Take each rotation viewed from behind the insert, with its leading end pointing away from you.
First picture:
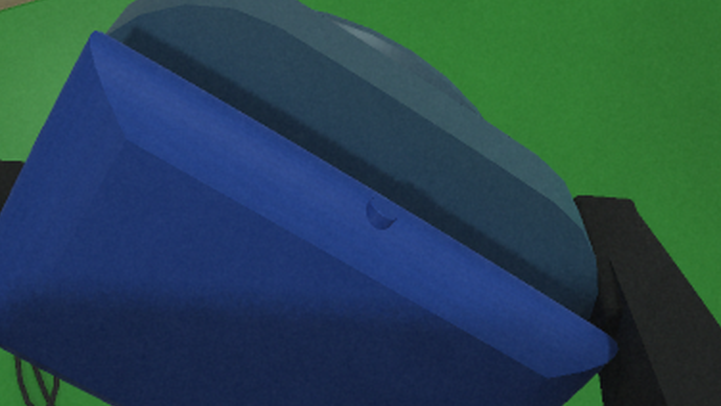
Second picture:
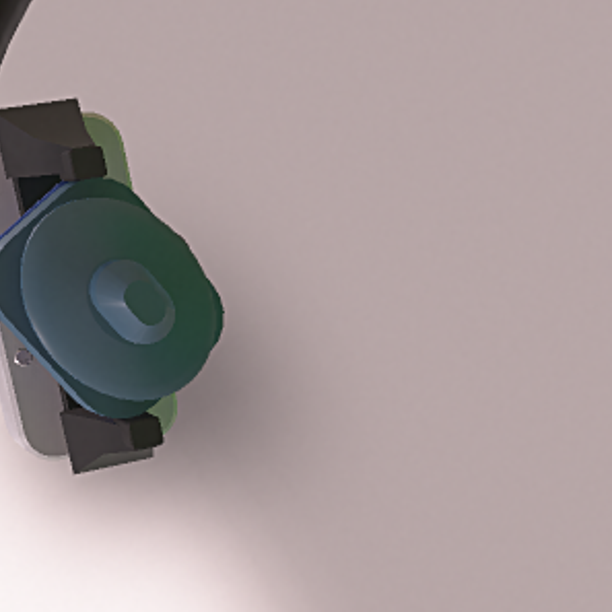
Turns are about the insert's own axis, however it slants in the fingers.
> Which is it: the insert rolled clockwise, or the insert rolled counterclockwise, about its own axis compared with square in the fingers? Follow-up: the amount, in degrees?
clockwise, 30 degrees

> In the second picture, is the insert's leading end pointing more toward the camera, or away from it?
toward
